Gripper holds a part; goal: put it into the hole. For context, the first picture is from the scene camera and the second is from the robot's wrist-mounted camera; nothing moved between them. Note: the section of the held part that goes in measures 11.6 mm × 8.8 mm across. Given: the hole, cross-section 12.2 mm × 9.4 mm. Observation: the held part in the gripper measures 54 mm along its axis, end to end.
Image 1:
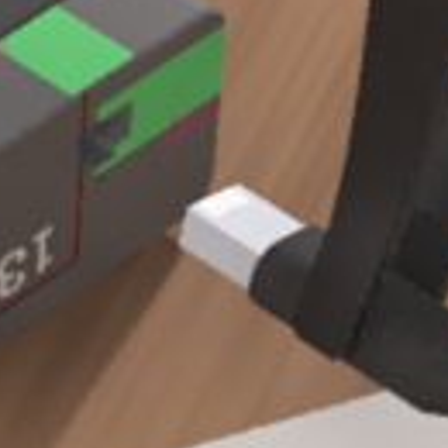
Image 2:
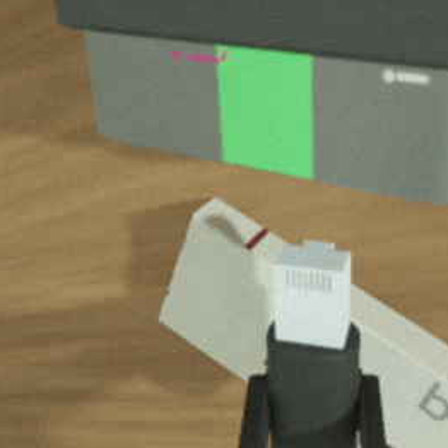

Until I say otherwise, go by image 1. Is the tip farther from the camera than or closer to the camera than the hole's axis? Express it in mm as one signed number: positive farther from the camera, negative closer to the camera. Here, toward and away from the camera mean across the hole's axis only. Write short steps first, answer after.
Image 1: tip at (207, 213), hole at (104, 135)
Image 2: tip at (312, 258), hole at (305, 144)
Let g be the gap along the axis, d the offset away from image 1's camera, and s the offset downward in image 1
s ≈ 1.6 mm
In image 1 it looks 19.3 mm out along the axis: 0.87 g + 0.5 d = 19.3
In image 2 it looks 1.0 mm across the axis (right is positive): 0.92 d - 0.39 s = 1.0
Solving: g = 21.2 mm, d = 1.8 mm
Answer: 1.8
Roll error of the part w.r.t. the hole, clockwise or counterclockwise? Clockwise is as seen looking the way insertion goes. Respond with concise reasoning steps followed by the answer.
Across its tip, its midline runs from (201, 238) to (213, 189)
Matched to the hole, that would run from (205, 235) to (209, 191)
So it's rolled about 12° clockwise
Answer: Clockwise
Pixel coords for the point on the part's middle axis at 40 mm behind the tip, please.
(413, 345)
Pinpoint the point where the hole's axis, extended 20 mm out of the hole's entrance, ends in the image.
(202, 198)
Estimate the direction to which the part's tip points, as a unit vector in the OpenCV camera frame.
[-0.68, -0.52, 0.51]
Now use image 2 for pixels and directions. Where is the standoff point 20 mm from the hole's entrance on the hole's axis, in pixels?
(306, 258)
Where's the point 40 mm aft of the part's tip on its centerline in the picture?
(314, 440)
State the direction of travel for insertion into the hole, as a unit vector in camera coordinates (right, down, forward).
[0.00, -0.94, -0.35]
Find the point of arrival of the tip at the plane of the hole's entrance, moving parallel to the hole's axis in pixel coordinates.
(312, 139)
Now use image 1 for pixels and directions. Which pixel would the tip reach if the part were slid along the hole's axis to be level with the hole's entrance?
(104, 147)
